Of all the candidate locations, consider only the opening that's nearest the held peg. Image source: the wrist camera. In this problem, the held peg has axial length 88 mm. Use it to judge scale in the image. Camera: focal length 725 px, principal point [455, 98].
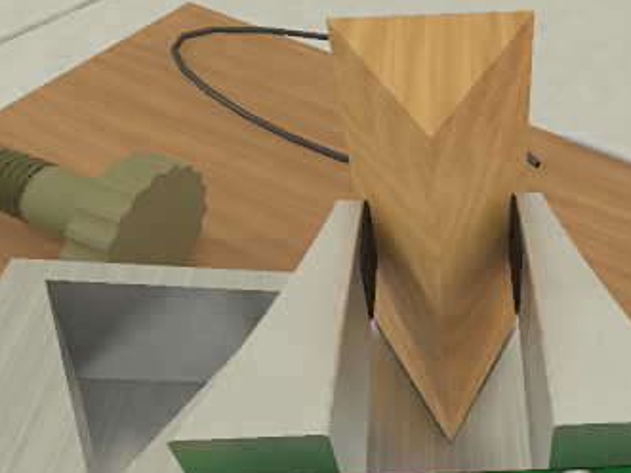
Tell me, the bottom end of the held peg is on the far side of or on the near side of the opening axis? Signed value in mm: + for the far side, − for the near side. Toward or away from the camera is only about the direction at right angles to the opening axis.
-1.8
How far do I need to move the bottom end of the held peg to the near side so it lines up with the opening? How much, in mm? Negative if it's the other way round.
-1.8
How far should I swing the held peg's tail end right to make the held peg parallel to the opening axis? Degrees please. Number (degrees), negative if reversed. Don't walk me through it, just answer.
7.4
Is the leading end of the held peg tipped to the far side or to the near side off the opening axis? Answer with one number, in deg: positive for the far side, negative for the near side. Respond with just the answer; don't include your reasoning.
5.3
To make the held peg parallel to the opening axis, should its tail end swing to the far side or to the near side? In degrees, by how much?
Far side, 5.3°
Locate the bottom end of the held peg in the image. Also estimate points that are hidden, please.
[448, 356]
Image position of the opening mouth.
[447, 358]
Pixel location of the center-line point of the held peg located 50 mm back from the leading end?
[440, 213]
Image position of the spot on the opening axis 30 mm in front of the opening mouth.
[462, 274]
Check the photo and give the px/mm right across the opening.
4.2
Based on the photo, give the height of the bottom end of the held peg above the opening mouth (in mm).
3.6 mm
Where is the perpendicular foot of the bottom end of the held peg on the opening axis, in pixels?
[448, 349]
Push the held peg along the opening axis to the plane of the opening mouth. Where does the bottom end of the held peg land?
[446, 365]
